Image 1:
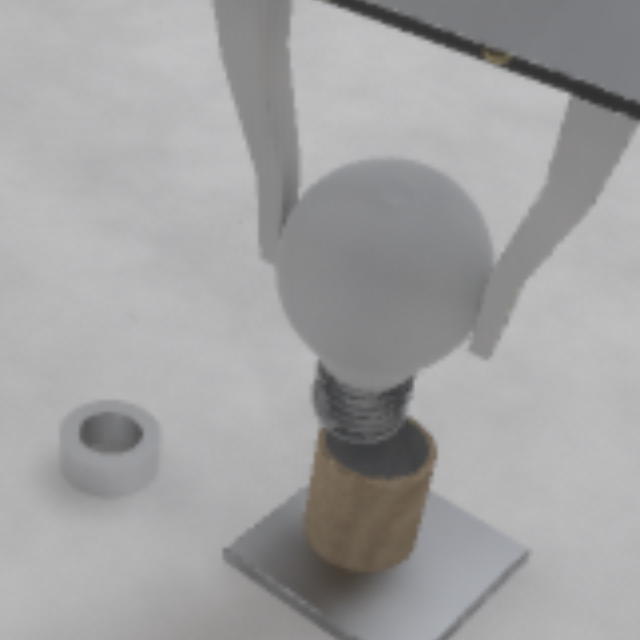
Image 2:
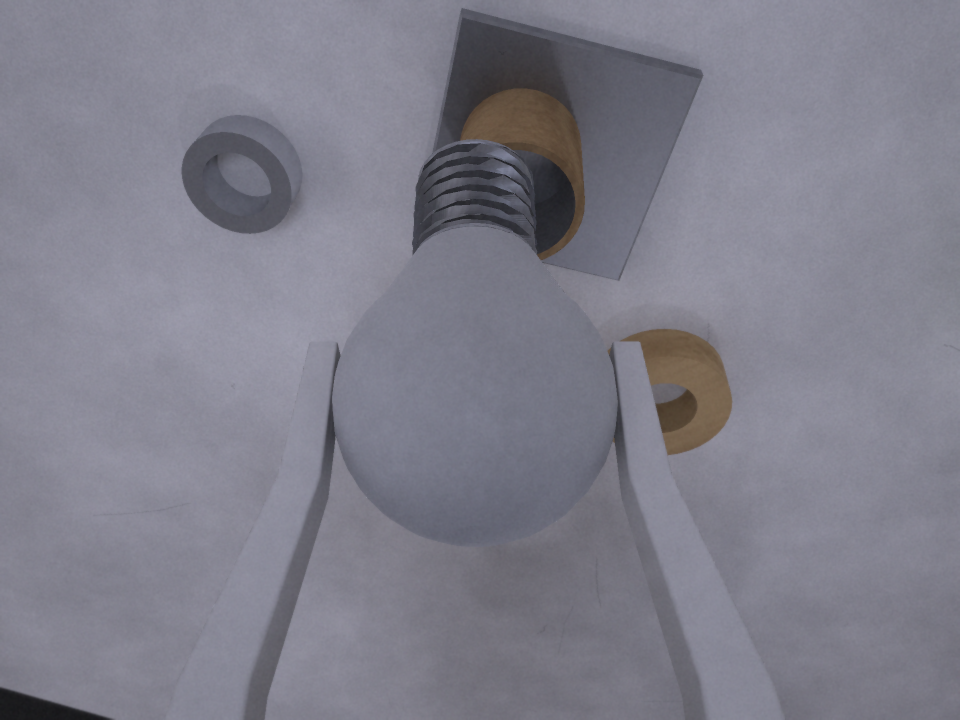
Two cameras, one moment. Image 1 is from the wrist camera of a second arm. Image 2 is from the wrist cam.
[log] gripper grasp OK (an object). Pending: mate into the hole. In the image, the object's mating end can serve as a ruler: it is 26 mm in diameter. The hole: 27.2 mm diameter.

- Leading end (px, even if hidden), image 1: [359, 405]
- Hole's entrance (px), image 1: [377, 443]
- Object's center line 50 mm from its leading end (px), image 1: [380, 285]
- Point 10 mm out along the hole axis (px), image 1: [383, 414]
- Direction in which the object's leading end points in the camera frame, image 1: [0.01, 0.55, 0.83]
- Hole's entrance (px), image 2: [515, 206]
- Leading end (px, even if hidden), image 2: [474, 182]
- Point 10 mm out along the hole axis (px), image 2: [513, 228]
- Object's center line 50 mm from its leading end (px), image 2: [474, 372]
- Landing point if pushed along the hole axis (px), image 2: [476, 175]
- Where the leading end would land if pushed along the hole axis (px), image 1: [357, 416]

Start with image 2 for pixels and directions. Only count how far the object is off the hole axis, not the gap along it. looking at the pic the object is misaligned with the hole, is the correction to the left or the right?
to the right

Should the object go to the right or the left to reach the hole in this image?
The right

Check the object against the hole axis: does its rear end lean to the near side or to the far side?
Far side

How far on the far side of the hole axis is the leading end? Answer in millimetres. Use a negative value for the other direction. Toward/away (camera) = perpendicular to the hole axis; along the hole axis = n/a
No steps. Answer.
-6.3

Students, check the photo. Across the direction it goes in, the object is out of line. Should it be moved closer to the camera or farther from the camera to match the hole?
Farther
